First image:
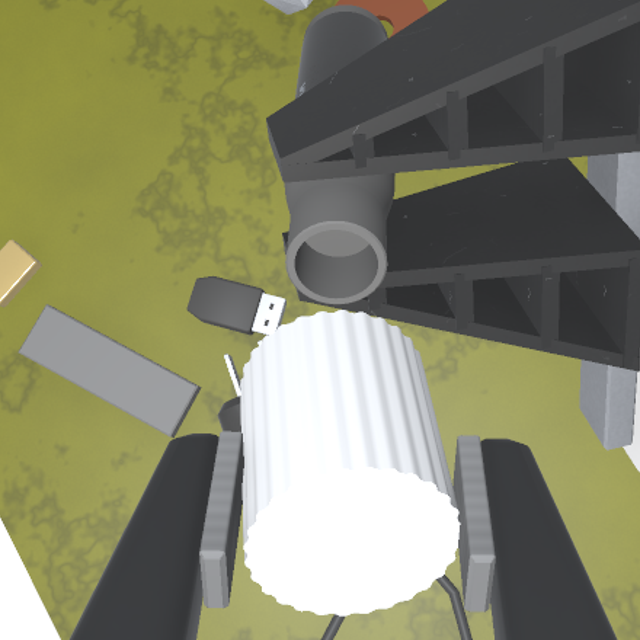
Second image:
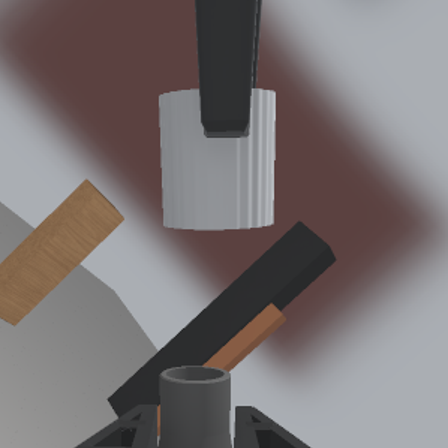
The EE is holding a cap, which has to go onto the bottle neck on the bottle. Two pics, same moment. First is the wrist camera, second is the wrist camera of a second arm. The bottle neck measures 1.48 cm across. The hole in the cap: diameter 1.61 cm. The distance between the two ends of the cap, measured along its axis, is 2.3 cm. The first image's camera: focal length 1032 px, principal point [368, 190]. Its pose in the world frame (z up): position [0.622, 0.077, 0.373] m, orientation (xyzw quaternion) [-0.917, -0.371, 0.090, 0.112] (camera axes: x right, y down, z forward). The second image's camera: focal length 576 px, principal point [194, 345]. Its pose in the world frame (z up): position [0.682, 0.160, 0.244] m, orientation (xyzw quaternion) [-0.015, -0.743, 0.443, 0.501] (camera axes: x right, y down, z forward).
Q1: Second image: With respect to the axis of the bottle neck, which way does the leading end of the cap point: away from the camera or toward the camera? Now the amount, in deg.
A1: 7° away
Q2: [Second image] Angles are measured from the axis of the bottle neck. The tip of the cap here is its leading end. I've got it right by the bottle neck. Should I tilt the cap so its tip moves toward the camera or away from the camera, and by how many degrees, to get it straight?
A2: Tip toward the camera, 7°
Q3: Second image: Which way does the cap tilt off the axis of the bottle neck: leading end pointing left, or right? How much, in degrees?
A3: 1° right
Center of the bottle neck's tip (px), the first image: [336, 264]
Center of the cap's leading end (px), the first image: [332, 383]
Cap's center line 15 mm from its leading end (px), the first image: [345, 480]
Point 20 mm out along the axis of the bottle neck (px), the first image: [332, 354]
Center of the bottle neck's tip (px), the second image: [195, 373]
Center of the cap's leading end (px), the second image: [218, 223]
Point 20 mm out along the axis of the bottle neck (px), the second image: [195, 277]
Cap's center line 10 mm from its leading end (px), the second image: [217, 170]
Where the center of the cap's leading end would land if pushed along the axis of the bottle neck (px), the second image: [216, 374]
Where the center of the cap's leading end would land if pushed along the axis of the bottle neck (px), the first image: [339, 238]
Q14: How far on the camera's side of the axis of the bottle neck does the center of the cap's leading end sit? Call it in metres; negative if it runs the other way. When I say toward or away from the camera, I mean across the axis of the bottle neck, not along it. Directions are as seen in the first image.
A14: 0.0045
